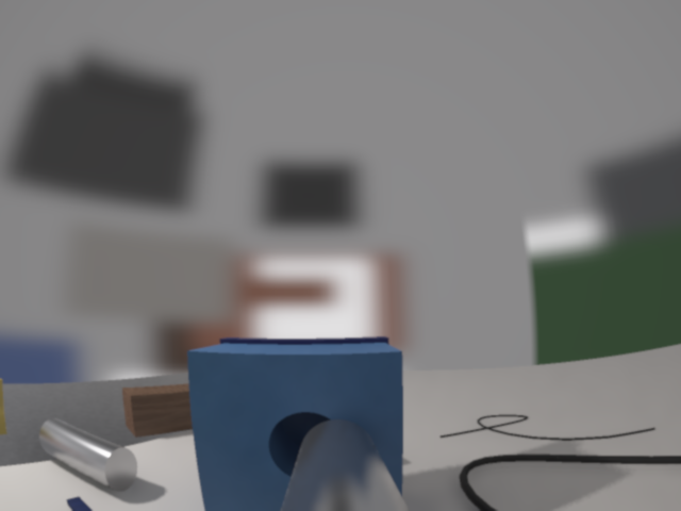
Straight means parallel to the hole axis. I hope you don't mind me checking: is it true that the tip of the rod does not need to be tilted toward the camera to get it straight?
No
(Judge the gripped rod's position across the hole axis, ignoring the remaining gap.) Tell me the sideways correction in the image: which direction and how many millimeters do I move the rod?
Left, 12.7 mm
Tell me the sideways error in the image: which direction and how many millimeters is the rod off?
Right, 12.7 mm
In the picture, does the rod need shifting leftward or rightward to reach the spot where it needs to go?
It needs shifting leftward.
